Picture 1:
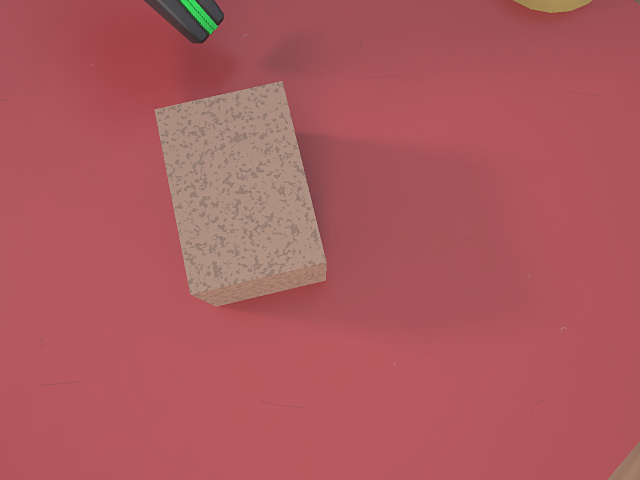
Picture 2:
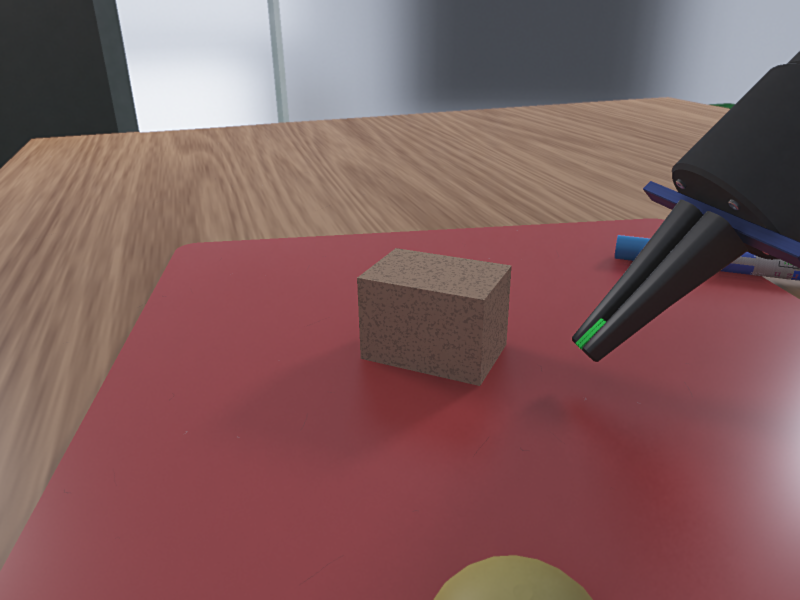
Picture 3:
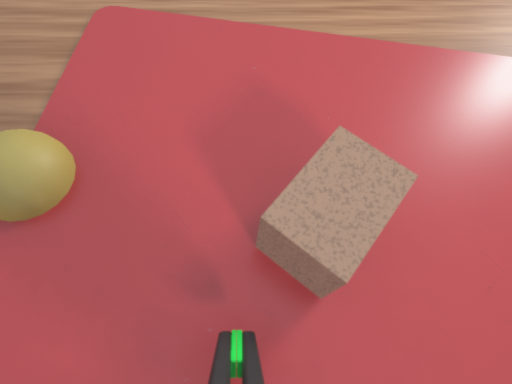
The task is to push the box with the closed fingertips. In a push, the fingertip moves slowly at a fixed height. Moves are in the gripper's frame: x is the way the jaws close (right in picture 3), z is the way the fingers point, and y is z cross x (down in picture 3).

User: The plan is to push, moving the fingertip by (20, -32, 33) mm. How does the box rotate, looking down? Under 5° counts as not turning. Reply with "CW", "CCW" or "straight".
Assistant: CW

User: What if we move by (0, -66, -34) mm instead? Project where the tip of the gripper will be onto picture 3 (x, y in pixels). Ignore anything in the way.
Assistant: (238, 241)

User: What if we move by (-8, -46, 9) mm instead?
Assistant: (219, 234)

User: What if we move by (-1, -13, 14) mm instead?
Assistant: (234, 291)

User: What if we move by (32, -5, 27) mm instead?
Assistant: (300, 289)

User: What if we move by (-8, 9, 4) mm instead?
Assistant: (218, 345)
